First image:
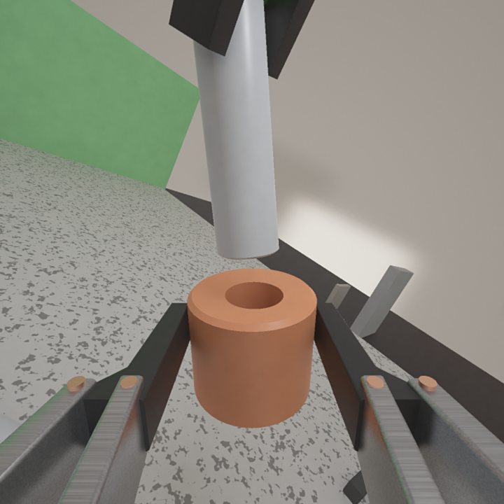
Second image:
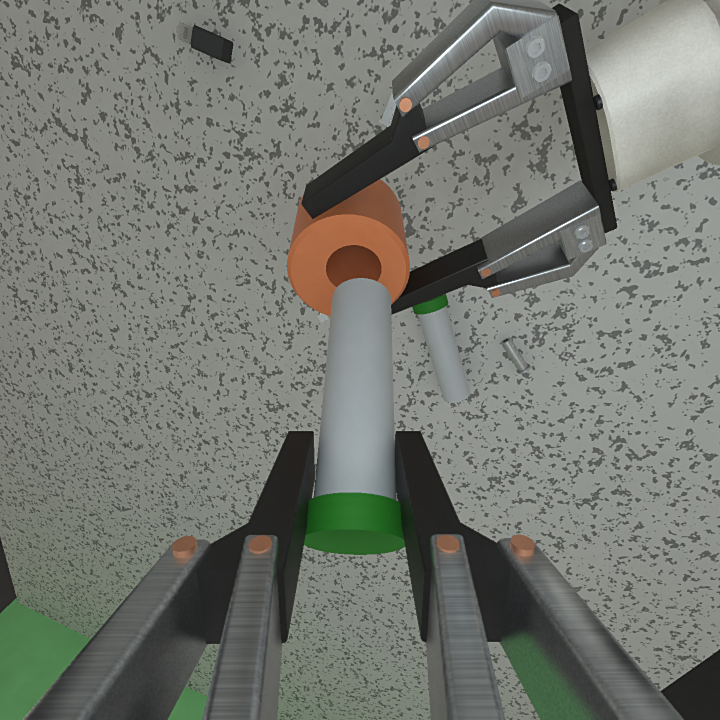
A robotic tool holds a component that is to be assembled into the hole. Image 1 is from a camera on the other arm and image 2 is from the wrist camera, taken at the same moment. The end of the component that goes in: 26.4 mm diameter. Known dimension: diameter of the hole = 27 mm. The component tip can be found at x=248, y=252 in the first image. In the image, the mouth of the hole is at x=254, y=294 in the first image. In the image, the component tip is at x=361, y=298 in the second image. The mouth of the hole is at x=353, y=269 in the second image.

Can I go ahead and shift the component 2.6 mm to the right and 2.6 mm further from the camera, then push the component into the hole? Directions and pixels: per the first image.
Not yet. Swing the component's tail end 5° to the right and 5° nearer to the camera, pivoting on its tip. Then make that move, and slide it straight in.
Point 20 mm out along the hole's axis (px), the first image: x=254, y=253
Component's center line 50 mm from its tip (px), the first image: x=237, y=127
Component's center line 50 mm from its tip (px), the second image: x=358, y=393
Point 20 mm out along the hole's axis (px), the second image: x=353, y=295
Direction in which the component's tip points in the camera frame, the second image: [0.03, -0.80, 0.60]
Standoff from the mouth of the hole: 21.4 mm
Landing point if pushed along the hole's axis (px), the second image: x=361, y=271
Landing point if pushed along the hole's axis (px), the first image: x=248, y=296
